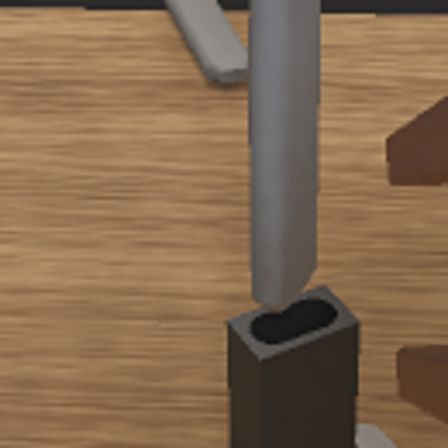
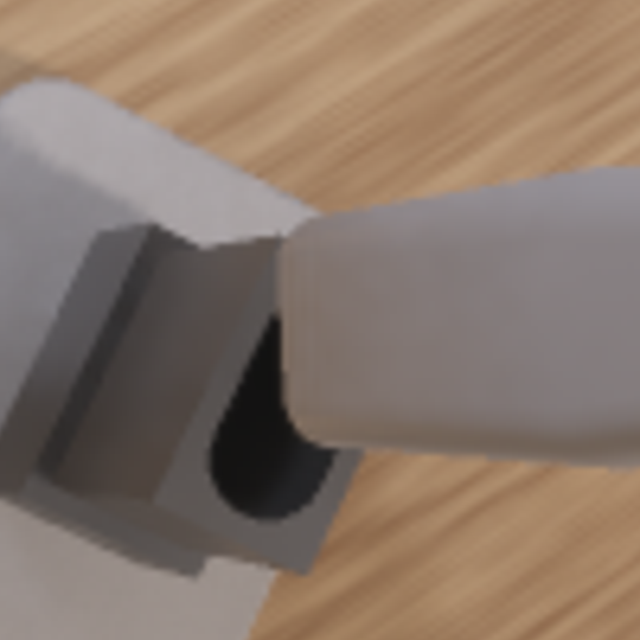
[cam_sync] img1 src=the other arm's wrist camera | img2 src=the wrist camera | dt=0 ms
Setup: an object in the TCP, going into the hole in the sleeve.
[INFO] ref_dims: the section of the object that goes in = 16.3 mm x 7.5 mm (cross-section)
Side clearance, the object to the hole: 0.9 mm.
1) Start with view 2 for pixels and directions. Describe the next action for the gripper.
Twist the object 30 degrees clockwise, as seen from its back end. Move the object 5.4 mm down in the image and 1.4 mm away from the camera. Then guide it straight in.
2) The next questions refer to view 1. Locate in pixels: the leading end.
[284, 296]
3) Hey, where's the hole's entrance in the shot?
[293, 320]
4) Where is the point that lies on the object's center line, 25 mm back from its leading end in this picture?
[284, 185]
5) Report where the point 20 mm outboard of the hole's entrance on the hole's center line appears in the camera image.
[294, 237]
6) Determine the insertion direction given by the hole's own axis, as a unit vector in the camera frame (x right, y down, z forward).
[0.02, 0.79, 0.61]
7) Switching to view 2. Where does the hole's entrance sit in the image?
[293, 405]
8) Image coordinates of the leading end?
[316, 331]
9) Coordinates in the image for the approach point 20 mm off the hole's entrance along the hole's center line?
[376, 408]
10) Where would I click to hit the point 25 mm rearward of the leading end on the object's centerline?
[429, 326]
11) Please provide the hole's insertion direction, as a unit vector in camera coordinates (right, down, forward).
[-0.37, 0.04, 0.93]
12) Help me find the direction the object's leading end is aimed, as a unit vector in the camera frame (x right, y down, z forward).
[-0.37, 0.04, 0.93]
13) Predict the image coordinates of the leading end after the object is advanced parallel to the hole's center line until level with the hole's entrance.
[275, 333]
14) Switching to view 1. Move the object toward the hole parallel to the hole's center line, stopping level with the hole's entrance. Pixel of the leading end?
[283, 339]
